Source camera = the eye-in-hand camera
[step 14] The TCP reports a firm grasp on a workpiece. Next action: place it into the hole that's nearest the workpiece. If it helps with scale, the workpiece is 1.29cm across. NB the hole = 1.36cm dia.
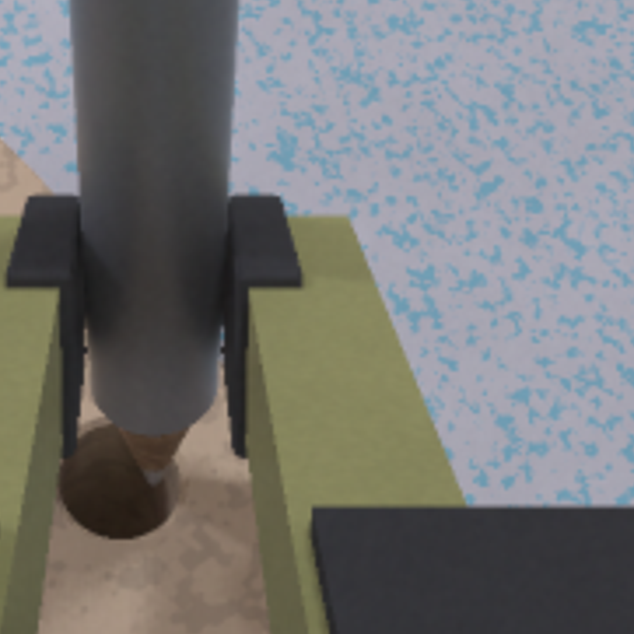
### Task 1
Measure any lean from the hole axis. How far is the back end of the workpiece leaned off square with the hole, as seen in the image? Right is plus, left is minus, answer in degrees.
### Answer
-9°
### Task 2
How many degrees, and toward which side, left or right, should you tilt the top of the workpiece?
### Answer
9 degrees, right
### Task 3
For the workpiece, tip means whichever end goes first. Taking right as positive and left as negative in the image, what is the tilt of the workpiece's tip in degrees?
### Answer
9°
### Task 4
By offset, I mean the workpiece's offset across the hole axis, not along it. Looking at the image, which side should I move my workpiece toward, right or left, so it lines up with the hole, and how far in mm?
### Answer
Left, 3.6 mm
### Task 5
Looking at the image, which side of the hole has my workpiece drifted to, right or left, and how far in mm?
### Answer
Right, 3.6 mm
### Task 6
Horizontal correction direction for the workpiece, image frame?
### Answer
left
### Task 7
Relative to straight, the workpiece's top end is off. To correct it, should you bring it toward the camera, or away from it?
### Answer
toward
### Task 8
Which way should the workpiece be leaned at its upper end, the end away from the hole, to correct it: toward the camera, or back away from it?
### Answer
Toward the camera
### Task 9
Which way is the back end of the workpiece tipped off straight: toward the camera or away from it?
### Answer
The back end is tipped away from the camera.
